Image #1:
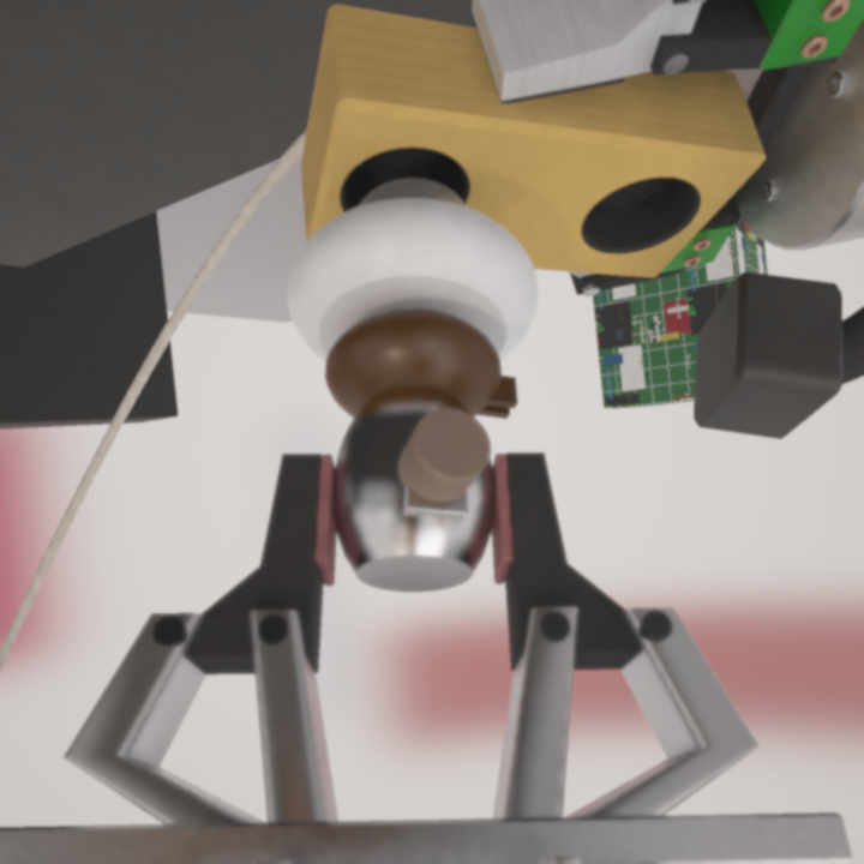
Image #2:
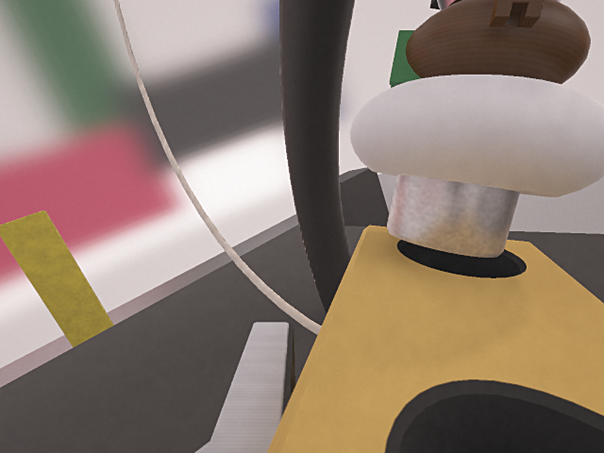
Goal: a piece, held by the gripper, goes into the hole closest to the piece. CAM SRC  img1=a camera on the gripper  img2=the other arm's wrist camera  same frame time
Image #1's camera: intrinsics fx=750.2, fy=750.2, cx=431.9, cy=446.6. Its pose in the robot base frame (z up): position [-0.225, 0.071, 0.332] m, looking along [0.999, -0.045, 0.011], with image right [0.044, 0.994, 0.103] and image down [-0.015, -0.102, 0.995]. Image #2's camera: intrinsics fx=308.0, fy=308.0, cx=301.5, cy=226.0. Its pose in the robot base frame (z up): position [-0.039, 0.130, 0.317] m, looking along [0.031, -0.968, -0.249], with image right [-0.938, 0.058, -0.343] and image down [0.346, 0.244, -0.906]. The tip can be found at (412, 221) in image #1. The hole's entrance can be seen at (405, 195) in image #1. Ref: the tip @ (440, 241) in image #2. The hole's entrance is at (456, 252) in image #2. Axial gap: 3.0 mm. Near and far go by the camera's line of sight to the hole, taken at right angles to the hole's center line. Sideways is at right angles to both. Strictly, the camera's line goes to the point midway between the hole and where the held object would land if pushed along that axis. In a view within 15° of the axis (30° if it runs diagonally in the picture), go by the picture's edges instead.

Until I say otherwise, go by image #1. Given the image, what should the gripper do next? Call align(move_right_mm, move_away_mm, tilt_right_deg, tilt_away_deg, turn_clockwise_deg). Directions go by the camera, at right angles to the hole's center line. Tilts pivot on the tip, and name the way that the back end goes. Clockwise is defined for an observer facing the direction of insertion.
align(-0.8, -4.8, 6, 7, 0)
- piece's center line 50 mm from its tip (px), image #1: (413, 426)
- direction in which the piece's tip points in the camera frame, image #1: [-0.02, -0.88, 0.47]
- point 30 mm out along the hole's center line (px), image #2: (480, 117)
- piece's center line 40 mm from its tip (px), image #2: (484, 54)
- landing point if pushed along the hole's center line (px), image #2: (438, 253)
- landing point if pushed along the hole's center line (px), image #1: (411, 209)

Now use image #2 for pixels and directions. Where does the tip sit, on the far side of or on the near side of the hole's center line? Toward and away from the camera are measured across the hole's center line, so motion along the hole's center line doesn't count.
near side
